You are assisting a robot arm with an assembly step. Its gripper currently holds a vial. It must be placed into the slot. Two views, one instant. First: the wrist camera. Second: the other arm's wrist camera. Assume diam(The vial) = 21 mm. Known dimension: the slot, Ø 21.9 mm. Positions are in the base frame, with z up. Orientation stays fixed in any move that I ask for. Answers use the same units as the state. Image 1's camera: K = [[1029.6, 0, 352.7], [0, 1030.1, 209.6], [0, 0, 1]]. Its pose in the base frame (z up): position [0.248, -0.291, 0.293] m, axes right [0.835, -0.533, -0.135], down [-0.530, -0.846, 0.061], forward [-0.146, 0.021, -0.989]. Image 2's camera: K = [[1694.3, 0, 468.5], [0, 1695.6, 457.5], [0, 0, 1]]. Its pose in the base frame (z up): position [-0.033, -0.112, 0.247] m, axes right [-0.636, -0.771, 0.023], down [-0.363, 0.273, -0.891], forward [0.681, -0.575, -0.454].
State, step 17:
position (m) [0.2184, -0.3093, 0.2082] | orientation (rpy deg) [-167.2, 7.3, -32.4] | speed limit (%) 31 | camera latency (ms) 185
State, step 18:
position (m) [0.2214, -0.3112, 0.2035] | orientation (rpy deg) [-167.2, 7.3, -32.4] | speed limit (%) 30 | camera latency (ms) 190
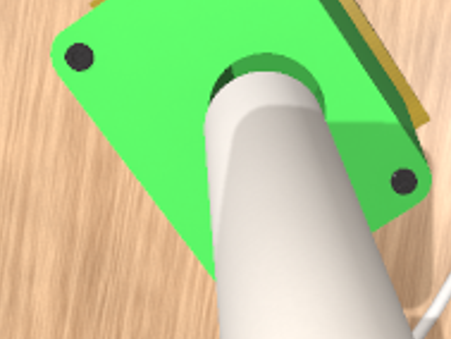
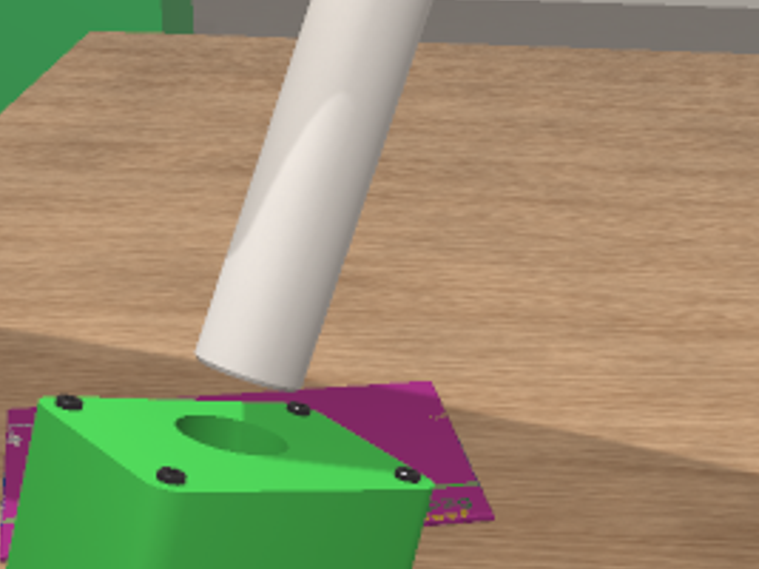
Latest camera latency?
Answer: 190 ms
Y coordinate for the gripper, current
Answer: -0.3112 m
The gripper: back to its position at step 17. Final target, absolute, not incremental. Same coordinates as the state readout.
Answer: [0.2184, -0.3093, 0.2082]
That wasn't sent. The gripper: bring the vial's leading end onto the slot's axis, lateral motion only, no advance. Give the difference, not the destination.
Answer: [0.0001, 0.0002, 0.0001]
